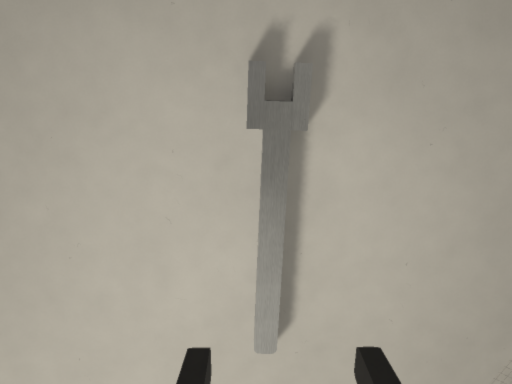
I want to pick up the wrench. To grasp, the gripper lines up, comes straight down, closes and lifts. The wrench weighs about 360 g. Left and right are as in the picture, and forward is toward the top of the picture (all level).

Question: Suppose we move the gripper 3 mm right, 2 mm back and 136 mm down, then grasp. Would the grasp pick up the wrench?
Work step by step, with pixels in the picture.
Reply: Open fingertips: (237, 210) and (302, 210)
Their height above the table: 18 mm
Way in: clear.
Between the pads: nothing. They close 7 mm short of it.
Answer: No.
